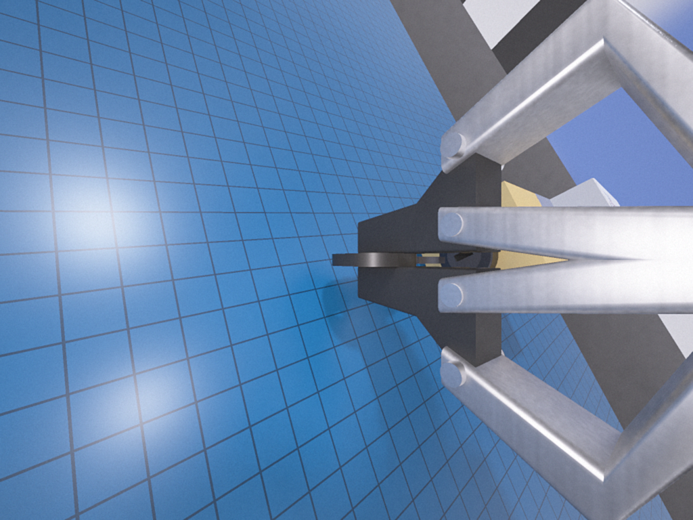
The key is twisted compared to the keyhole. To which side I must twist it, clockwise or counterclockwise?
Counterclockwise
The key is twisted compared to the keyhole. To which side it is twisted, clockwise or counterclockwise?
Clockwise
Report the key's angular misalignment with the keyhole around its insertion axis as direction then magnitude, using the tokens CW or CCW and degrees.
CW 23
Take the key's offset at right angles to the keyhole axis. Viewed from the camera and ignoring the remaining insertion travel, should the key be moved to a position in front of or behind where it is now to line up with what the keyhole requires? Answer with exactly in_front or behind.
in_front
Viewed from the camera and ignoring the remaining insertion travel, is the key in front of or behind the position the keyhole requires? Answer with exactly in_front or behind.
behind
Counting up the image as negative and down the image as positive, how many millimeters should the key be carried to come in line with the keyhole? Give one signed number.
-2 mm
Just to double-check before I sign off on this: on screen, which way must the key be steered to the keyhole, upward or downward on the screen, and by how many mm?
Upward, 2 mm
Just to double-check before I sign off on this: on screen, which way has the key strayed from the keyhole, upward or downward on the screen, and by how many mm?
Downward, 2 mm
